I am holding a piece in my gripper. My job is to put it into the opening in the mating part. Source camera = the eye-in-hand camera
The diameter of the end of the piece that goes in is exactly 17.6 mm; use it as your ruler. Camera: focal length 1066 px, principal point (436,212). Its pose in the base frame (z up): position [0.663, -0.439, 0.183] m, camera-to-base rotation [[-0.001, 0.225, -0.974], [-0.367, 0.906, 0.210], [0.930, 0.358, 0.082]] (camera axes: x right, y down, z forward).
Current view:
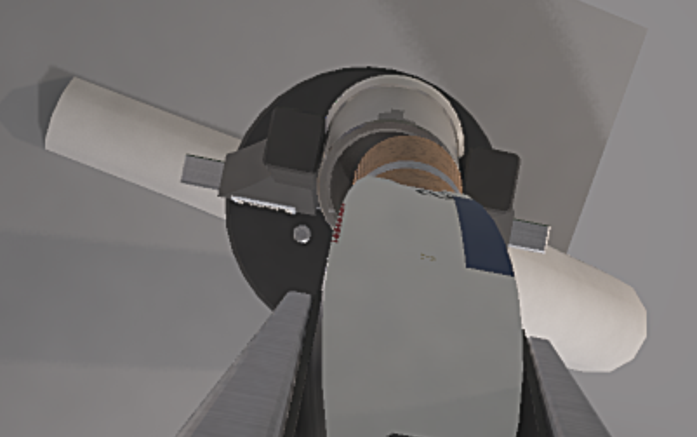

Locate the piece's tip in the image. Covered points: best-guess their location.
(407,185)

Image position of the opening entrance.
(388,189)

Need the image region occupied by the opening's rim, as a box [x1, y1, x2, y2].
[329, 132, 447, 244]

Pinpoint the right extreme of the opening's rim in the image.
(448,192)

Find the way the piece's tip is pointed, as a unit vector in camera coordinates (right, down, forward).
[-0.02, -0.34, 0.94]

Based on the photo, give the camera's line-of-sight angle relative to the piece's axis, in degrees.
19°

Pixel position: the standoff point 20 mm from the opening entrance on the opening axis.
(385,232)

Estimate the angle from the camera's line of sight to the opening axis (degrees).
19°

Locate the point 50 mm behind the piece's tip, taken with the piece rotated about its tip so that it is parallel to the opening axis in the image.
(404,318)

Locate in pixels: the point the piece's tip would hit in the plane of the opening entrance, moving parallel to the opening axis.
(407,176)

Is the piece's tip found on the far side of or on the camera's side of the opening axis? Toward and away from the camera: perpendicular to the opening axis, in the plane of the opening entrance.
camera's side

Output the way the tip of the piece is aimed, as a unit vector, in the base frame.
[-0.99, -0.11, -0.06]

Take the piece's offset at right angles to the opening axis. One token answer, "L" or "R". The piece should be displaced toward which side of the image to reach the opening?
L

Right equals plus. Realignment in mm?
-3.1 mm

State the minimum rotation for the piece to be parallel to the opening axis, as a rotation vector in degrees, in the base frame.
[0, 0, 0]

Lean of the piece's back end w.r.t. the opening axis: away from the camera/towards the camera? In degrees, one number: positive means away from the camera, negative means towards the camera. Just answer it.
0

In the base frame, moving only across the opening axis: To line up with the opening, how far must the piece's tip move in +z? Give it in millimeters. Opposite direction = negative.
-2.1

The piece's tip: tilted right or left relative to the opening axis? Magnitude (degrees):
0°

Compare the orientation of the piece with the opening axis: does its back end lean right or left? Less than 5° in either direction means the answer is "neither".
neither

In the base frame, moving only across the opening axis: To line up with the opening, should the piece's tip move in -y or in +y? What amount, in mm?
+y, 3.4 mm
